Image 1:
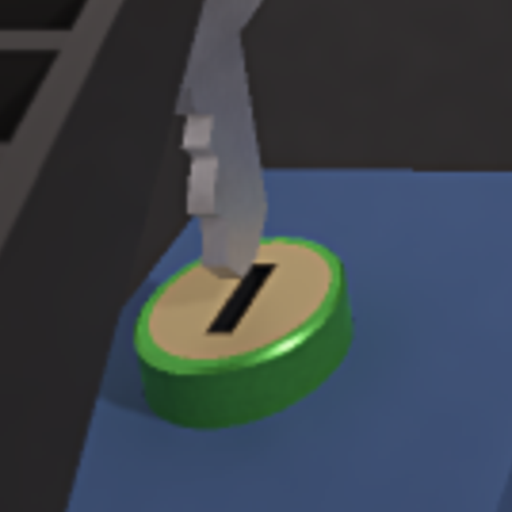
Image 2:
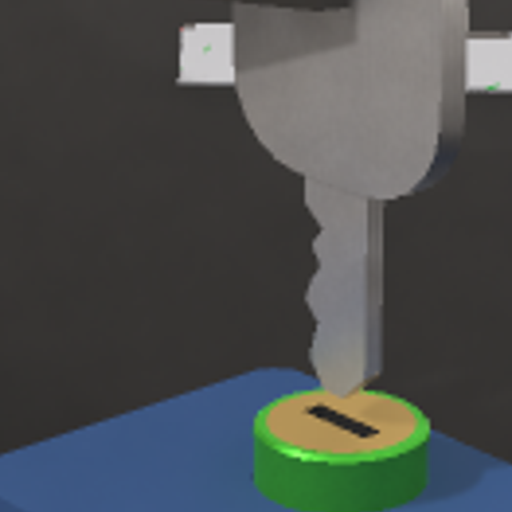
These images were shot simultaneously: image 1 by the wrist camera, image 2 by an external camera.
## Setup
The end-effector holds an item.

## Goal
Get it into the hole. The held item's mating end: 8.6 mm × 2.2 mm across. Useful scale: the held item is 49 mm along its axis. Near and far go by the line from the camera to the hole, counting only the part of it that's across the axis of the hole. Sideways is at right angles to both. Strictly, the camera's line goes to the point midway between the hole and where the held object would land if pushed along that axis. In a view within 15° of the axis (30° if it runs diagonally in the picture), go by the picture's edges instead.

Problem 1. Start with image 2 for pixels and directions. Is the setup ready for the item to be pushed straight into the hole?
Yes. It's lined up and straight, so slide it straight in.
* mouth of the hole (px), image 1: (242, 298)
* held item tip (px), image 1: (237, 268)
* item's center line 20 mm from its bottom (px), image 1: (203, 68)
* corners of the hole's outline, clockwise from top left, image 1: (251, 264), (277, 264), (232, 334), (203, 334)
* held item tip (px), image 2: (341, 391)
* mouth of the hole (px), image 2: (341, 421)
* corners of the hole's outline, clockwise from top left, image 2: (301, 410), (320, 404), (382, 432), (364, 439)
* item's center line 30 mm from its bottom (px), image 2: (344, 92)
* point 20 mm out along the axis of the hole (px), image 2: (344, 228)
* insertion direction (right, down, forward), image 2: [-0.08, 0.91, 0.41]
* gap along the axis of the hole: 3 mm
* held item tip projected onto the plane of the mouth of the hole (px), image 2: (340, 421)
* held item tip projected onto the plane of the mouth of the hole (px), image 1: (242, 298)
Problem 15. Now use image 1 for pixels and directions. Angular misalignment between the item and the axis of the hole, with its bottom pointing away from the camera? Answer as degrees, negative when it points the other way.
0
